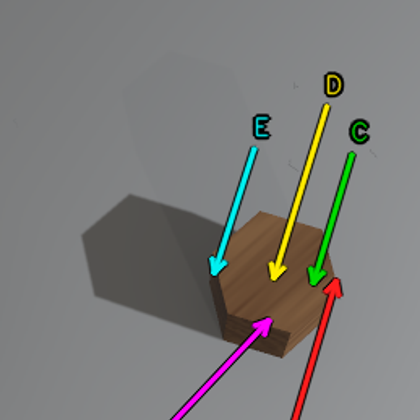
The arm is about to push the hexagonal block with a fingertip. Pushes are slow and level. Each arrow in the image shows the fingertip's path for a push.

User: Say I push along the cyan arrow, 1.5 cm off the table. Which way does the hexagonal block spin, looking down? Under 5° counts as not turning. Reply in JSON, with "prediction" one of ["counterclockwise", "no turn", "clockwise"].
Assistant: {"prediction": "counterclockwise"}
